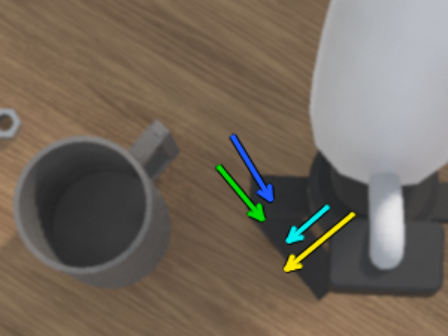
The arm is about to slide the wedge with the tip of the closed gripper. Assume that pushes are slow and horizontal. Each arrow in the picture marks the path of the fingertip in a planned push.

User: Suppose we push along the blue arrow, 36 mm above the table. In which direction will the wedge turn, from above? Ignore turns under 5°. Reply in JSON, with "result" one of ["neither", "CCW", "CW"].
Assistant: {"result": "neither"}
